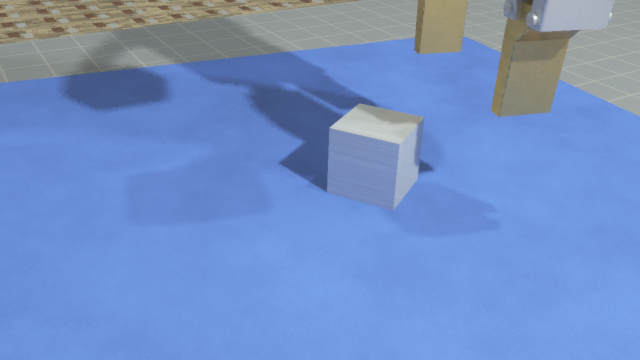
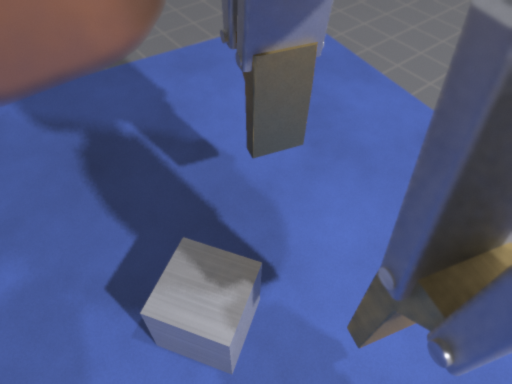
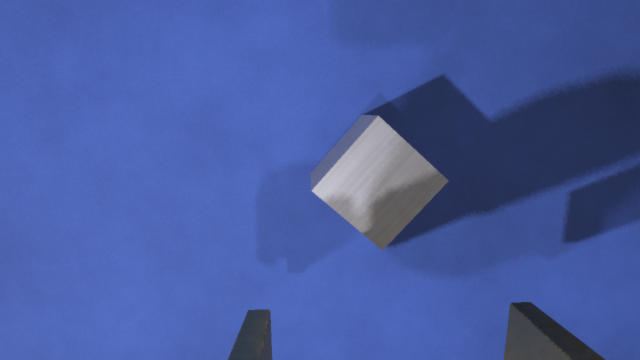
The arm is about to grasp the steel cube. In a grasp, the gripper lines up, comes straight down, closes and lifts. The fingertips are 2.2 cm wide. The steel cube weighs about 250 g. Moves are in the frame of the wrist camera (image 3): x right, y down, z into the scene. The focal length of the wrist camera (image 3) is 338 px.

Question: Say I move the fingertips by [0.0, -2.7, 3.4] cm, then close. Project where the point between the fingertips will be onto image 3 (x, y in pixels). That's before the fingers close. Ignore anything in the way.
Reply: [373, 231]

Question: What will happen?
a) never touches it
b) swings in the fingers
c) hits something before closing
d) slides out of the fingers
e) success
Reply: d

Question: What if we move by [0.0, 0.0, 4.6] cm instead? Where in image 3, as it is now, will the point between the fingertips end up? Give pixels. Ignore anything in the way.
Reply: [368, 290]
